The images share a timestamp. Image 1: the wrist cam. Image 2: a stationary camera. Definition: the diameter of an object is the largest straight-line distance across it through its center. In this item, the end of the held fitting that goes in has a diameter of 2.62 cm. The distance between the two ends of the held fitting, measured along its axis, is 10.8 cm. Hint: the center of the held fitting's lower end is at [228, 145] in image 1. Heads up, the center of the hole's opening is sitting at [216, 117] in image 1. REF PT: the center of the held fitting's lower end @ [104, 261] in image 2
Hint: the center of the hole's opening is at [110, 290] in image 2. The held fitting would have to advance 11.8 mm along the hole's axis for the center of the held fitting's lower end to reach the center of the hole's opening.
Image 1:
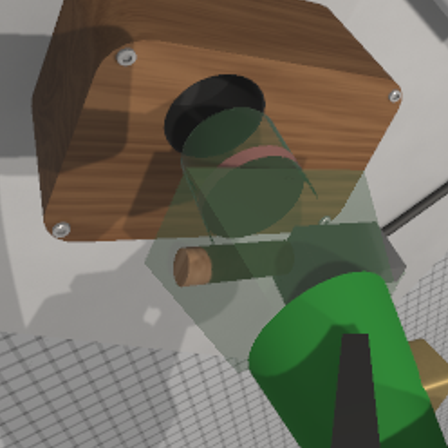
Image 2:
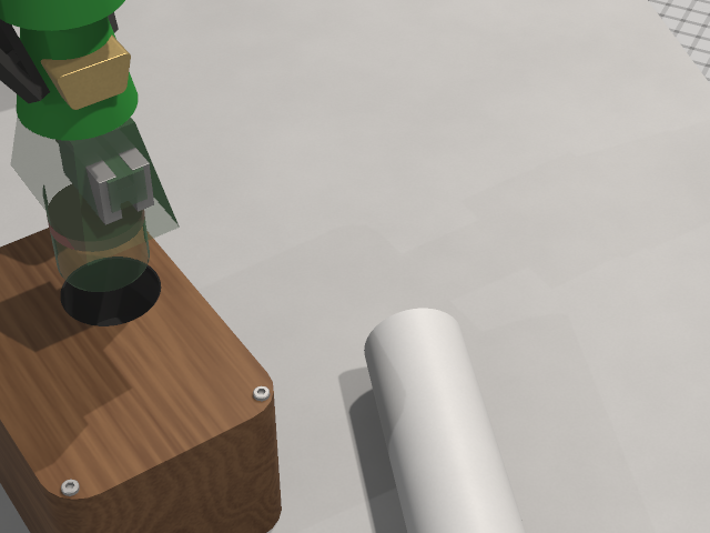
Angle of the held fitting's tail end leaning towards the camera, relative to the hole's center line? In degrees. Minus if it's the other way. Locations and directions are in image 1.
-1
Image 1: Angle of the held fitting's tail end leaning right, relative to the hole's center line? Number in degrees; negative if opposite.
1
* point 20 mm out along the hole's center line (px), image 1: [239, 164]
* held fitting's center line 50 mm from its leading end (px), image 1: [308, 301]
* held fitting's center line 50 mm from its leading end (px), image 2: [80, 121]
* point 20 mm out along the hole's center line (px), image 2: [101, 239]
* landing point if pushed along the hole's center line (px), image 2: [109, 290]
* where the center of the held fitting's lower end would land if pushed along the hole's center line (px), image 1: [215, 118]
